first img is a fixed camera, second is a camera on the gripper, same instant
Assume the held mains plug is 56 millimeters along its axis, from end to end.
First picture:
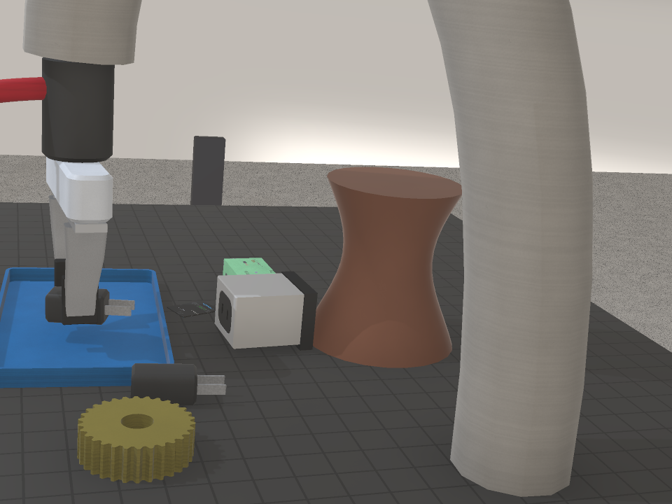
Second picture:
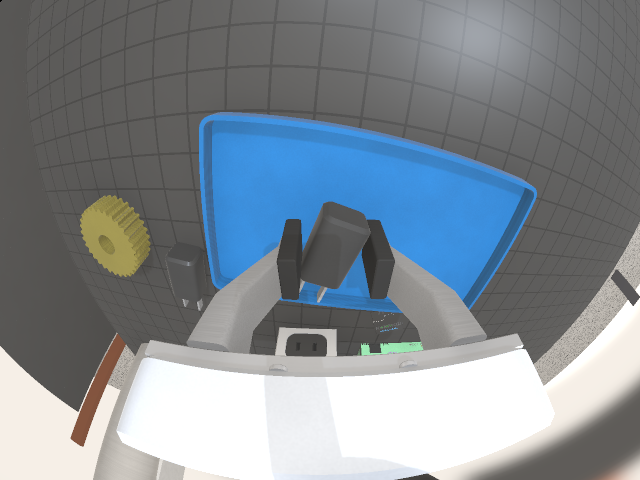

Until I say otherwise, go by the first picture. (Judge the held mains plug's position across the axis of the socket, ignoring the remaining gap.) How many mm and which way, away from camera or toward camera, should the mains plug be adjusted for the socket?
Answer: 1.8 mm toward the camera.
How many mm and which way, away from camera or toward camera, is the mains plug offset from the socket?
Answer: 1.8 mm away from the camera.
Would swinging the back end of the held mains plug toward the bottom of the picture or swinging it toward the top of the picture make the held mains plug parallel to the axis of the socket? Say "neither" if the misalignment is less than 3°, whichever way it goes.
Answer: Down
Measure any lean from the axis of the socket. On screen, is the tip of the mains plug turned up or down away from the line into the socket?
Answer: down
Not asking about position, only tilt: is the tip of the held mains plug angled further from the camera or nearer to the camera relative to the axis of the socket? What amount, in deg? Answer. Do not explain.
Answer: 20° nearer
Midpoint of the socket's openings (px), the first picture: (224, 312)
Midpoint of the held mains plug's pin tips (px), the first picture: (133, 308)
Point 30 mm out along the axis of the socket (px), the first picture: (182, 314)
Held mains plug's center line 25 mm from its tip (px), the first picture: (95, 306)
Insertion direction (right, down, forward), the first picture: [0.92, -0.03, 0.39]
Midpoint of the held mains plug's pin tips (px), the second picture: (307, 296)
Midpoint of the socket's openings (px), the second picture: (306, 346)
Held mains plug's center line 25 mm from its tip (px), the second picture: (323, 264)
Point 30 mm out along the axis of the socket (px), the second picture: (304, 323)
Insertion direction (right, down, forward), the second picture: [-0.02, 0.82, 0.57]
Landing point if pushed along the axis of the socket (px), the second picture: (310, 351)
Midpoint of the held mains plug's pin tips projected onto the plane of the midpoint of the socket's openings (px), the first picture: (223, 303)
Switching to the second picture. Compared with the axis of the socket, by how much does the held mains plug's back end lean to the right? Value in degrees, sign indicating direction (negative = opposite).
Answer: 21
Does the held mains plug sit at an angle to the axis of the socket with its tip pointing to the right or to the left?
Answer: Left
